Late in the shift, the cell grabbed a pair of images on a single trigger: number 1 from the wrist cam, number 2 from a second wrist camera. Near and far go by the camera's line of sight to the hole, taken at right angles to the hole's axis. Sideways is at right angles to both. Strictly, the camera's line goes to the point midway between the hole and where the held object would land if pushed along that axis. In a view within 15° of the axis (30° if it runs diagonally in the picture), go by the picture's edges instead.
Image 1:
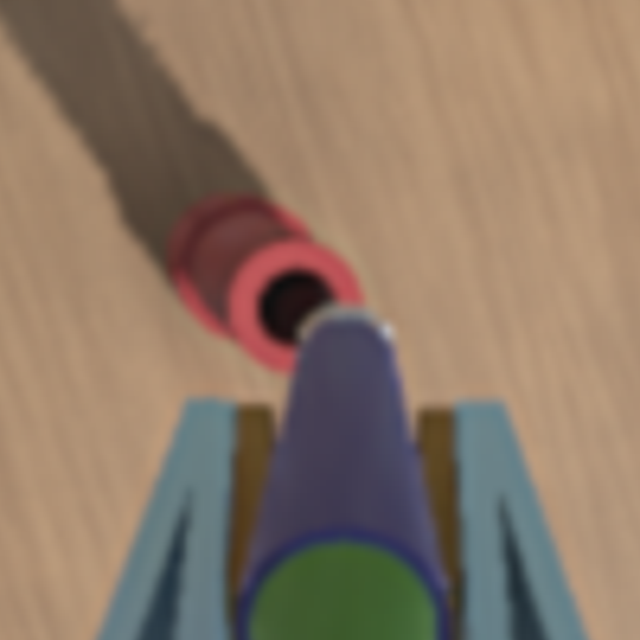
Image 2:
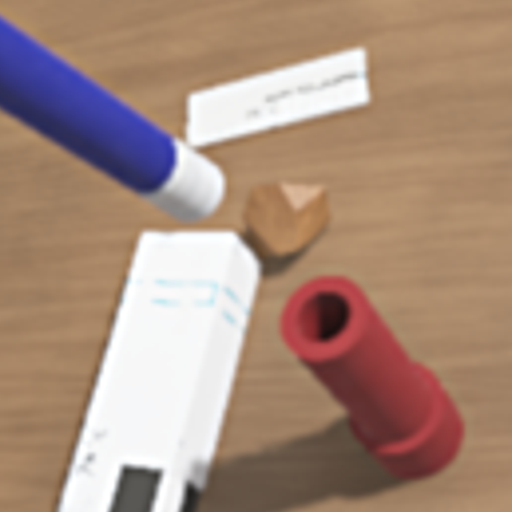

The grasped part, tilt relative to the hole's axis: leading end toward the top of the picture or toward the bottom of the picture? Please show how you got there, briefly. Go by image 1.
Leading end at [346, 349]
50 mm back along its center line: [345, 440]
If it were straight, that would be at [488, 458]
The difference has a component of 21.6 px toward the top of the picture
At about 14.94 px/mm, that's 21.6 / 14.94 = 1.4 mm
Its back end leans asin(1.4 / 50) = 2° that way, so its leading end points toward the bottom of the picture
Final answer: Down

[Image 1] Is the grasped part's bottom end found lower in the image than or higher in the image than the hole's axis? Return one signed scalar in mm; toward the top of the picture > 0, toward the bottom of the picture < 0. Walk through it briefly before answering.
Leading end at [346, 349], hole at [297, 308]
Gap along the axis ≈ 42.3 mm
Pushed straight in, it lands at [276, 295]
Its miss has a component of 13.6 px toward the top of the picture
Scale that way ≈ 8.79 px/mm
Offset = 13.6 / 8.79 = 1.5 mm
Final answer: +1.5
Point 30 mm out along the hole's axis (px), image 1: [346, 346]
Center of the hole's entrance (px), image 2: [323, 316]
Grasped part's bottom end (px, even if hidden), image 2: [198, 194]
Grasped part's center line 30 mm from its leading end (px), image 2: [62, 104]
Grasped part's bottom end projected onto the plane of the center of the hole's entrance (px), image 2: [309, 327]
